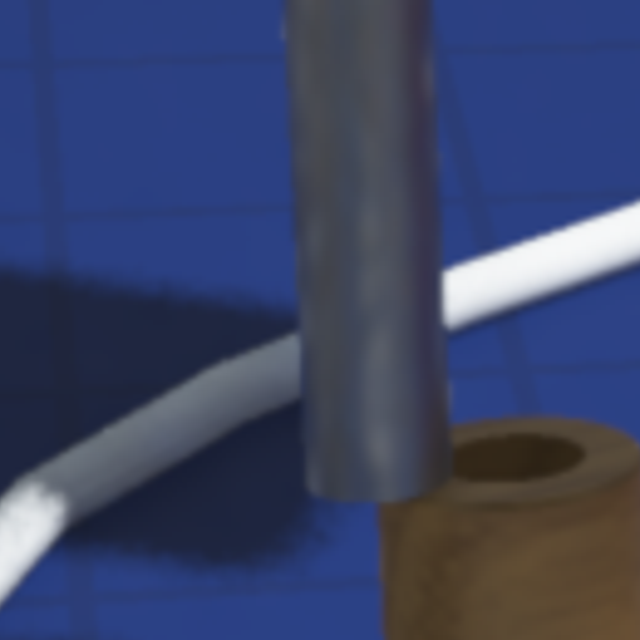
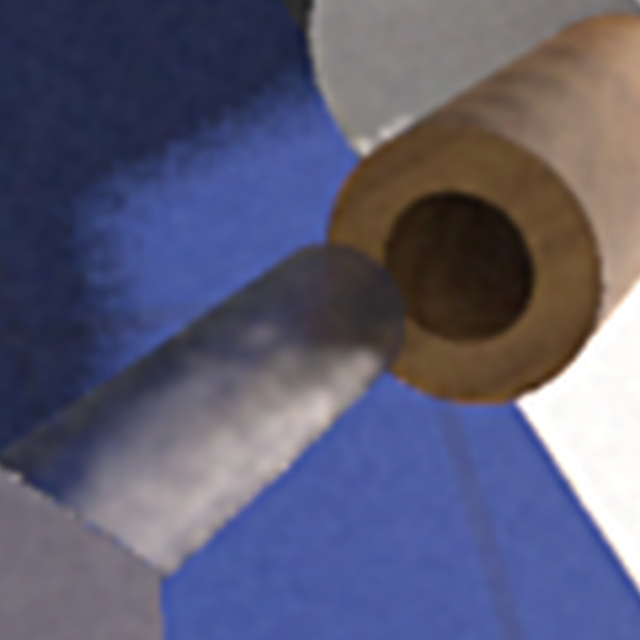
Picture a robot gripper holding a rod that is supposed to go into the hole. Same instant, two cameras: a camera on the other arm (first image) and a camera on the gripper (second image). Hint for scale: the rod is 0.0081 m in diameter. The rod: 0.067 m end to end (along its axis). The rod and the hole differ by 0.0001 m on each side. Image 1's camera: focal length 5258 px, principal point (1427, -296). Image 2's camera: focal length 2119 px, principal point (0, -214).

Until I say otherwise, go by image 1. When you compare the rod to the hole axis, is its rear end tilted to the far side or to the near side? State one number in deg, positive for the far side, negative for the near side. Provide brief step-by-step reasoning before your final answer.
If it were straight, the rod would be seen about 71° from end-on
It's seen about 71° from end-on
Its rear end leans 71 - 71 = 0°
So: 0
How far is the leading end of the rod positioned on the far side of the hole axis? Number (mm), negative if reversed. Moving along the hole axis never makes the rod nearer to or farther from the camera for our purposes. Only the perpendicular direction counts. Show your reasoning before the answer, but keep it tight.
Image 1: tip at (379, 477), hole at (511, 458)
Image 2: tip at (335, 314), hole at (458, 267)
Let g be the gap along the axis, d the offset away from image 1's camera, and s the offset to the right in image 1
s ≈ -7.3 mm
In image 1 it looks -0.6 mm out along the axis: 0.94 g + 0.33 d = -0.6
In image 2 it looks -2.4 mm across the axis (down is positive): -0.82 d + 0.57 s = -2.4
Solving: g = 0.1 mm, d = -2.1 mm
So: -2.1
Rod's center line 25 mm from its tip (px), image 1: (359, 45)
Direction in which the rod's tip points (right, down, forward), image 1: [0.00, 0.98, 0.20]
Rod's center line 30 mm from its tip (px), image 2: (99, 504)
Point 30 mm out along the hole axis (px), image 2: (251, 449)
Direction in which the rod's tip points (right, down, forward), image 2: [0.47, -0.05, 0.88]
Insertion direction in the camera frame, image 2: [0.47, -0.05, 0.88]
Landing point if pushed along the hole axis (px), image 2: (336, 314)
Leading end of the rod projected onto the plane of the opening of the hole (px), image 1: (379, 480)
